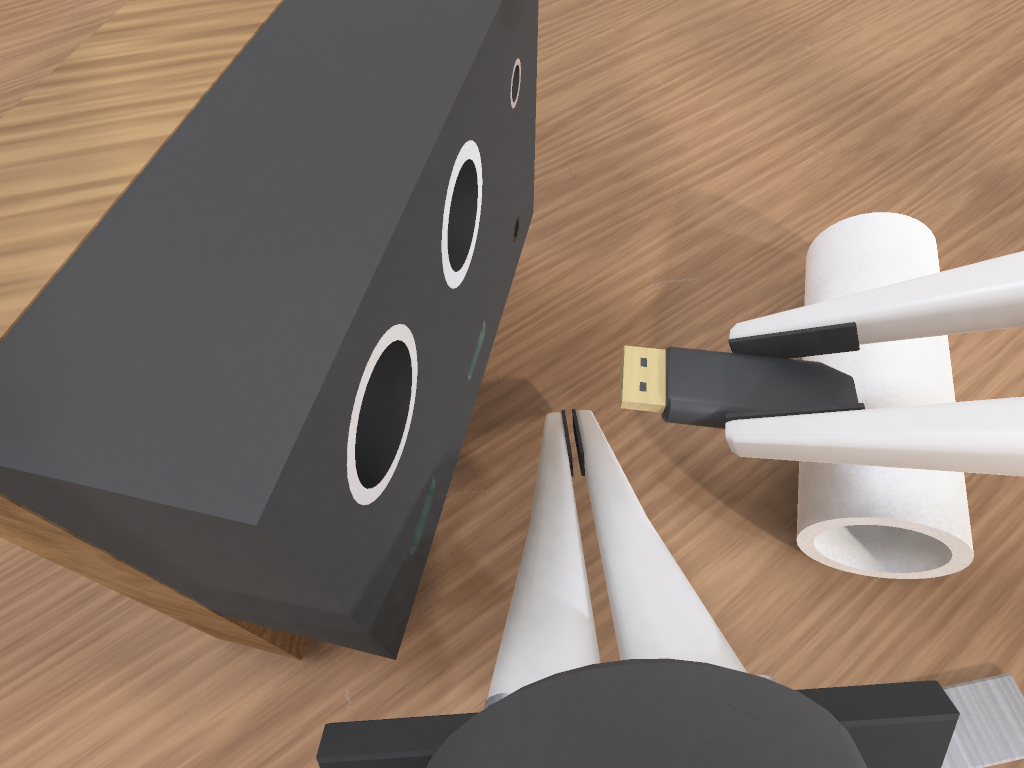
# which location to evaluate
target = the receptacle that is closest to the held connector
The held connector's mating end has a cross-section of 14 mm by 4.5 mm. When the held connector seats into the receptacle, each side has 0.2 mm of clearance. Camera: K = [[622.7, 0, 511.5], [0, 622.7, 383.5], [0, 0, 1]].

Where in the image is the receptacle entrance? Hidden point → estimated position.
[477, 351]

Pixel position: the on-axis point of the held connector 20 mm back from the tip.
[719, 389]

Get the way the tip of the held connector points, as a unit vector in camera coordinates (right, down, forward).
[-0.99, -0.11, 0.08]

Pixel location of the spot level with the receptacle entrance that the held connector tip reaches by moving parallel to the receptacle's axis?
[477, 351]

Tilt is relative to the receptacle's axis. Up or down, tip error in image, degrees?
Down 4.4°

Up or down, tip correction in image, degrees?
Up 4.4°

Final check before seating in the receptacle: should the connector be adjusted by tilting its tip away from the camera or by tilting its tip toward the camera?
It should be adjusted by tilting its tip 2.9° away from the camera.

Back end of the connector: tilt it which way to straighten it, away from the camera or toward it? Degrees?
Toward the camera, 2.9°
